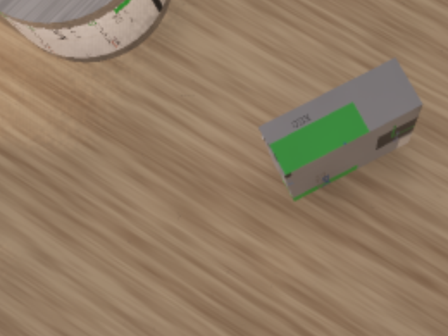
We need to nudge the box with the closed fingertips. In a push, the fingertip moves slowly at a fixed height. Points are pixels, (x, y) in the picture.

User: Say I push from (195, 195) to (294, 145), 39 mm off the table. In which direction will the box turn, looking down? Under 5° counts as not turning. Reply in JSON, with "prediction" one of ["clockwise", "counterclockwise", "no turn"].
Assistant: {"prediction": "no turn"}
